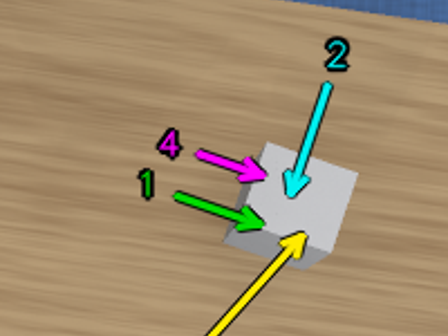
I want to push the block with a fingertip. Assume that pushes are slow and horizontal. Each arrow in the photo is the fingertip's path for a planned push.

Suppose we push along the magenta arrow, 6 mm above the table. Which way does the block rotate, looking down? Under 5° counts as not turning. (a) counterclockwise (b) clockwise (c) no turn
b
